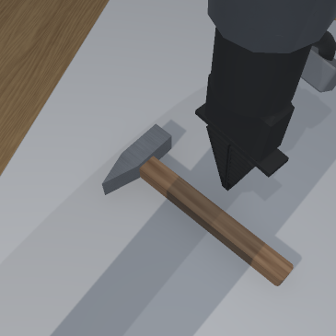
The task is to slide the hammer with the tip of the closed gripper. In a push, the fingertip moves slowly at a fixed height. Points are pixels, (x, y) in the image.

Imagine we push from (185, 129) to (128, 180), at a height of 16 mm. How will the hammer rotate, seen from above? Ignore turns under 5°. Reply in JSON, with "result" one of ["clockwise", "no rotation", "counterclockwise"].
{"result": "no rotation"}
